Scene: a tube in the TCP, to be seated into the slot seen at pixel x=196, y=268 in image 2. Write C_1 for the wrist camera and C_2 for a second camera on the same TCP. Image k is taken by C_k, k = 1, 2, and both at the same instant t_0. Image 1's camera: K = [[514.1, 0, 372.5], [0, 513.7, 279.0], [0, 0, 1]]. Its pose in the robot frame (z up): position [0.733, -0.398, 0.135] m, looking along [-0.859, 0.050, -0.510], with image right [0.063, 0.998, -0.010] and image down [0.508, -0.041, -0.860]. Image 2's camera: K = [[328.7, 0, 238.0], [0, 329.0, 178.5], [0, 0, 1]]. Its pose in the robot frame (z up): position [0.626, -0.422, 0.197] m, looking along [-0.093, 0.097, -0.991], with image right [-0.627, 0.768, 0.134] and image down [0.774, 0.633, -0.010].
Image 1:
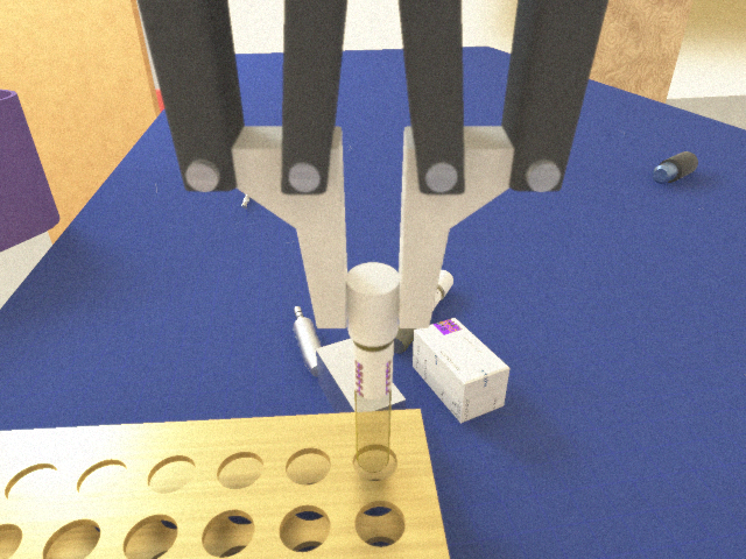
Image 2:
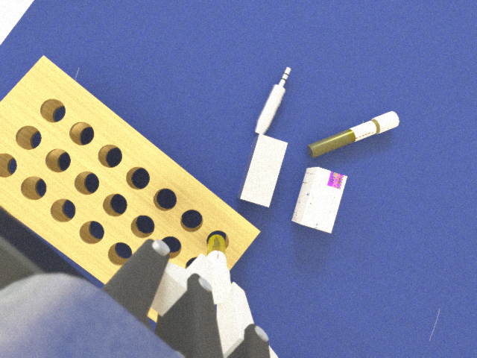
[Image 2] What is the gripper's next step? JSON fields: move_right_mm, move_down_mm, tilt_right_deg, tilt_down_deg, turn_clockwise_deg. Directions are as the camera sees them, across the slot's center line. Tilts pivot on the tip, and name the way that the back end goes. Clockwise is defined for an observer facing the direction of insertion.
{"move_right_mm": -10.2, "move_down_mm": 13.5, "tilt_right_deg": 4, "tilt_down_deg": -5, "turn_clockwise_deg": 0}
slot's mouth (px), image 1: (380, 522)
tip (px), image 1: (372, 459)
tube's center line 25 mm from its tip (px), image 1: (372, 395)
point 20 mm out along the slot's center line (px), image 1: (380, 464)
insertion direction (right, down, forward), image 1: [0.01, 0.86, 0.51]
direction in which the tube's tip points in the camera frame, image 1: [0.00, 0.80, 0.60]
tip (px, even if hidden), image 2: (216, 242)
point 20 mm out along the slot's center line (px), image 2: (196, 279)
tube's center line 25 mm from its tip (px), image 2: (216, 257)
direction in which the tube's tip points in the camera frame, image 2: [-0.06, -0.08, 0.99]
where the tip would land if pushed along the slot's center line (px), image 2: (216, 241)
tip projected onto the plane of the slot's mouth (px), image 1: (373, 463)
